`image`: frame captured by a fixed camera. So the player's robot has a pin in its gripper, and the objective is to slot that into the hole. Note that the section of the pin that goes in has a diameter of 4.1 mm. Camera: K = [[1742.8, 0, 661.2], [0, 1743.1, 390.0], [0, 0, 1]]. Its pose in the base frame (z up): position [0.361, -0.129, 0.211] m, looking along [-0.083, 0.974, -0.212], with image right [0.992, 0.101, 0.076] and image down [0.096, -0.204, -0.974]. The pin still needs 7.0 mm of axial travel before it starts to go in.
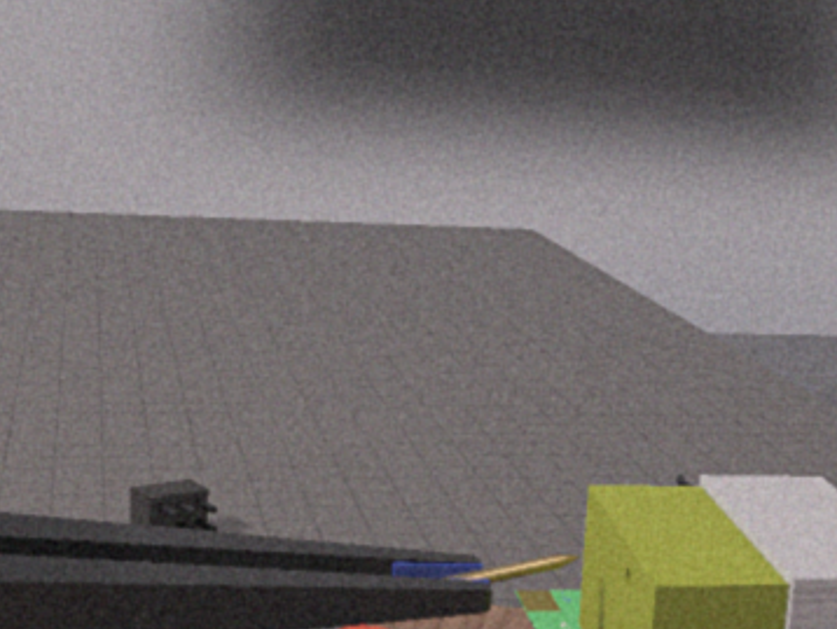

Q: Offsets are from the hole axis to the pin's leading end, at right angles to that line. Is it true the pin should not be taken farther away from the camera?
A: Yes
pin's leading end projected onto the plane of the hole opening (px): (605, 556)
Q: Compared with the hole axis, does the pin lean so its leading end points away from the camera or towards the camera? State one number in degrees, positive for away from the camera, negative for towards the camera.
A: +17
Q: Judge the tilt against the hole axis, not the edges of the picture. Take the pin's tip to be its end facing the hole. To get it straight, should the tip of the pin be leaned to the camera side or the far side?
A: Lean it 17° to the camera side.
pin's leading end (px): (579, 556)
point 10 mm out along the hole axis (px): (588, 576)
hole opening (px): (627, 576)
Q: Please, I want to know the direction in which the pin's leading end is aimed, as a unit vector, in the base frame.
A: [0.78, 0.62, 0.09]
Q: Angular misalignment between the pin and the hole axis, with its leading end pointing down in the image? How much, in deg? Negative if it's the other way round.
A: -11
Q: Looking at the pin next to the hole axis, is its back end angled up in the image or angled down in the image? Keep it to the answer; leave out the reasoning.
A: down
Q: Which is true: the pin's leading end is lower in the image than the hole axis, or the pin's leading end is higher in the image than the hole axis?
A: higher
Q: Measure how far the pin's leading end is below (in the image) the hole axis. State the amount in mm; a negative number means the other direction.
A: -5.0
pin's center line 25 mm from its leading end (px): (494, 575)
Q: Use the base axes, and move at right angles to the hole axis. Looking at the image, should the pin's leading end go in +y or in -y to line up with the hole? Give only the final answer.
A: -y
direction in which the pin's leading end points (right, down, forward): [0.84, -0.14, 0.52]
